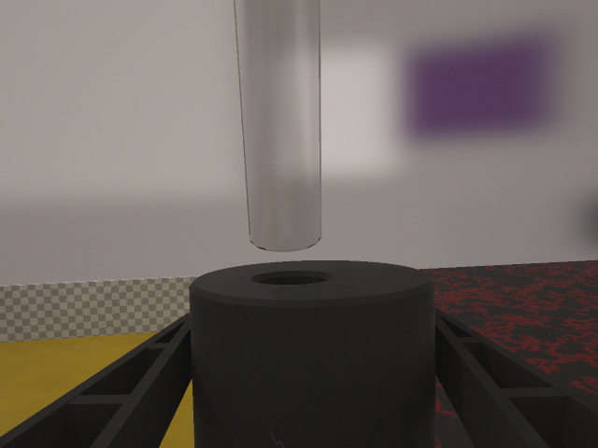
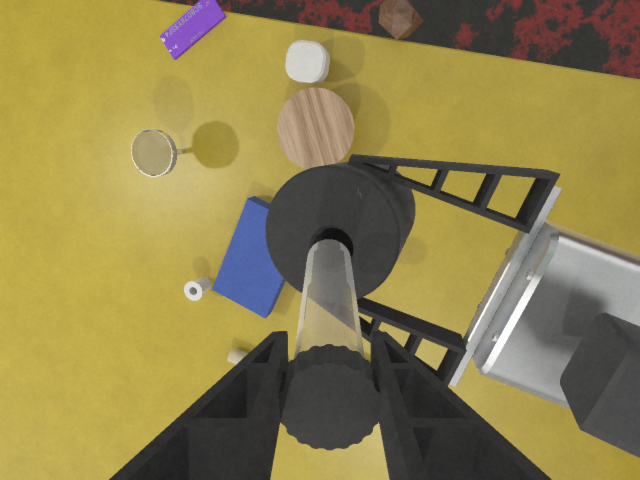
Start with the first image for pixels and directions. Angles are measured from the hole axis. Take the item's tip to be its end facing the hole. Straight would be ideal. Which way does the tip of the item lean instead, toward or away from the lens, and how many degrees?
Away from the lens, 16°
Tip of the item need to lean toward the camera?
Yes
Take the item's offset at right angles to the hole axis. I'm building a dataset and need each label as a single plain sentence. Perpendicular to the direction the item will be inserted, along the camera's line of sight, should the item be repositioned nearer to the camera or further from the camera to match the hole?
It should be repositioned further from the camera.
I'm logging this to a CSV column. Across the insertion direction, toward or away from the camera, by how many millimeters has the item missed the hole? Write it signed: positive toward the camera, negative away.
2
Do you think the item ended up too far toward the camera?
Yes
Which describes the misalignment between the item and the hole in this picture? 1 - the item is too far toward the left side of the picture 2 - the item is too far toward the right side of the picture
1
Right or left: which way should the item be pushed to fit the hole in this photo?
It should be pushed to the right.
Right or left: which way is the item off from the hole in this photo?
It's off to the left.
